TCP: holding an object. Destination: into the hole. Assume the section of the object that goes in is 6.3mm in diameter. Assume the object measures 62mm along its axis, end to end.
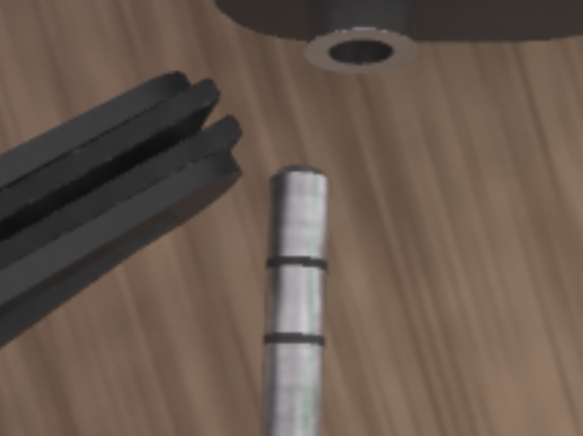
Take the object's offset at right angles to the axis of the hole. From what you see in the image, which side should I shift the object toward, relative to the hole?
The right
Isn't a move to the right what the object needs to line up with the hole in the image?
Yes
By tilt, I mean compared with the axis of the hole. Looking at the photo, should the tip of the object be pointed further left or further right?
It should be pointed further left.
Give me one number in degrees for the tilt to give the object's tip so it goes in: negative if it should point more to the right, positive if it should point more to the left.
+2°
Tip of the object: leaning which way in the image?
Right
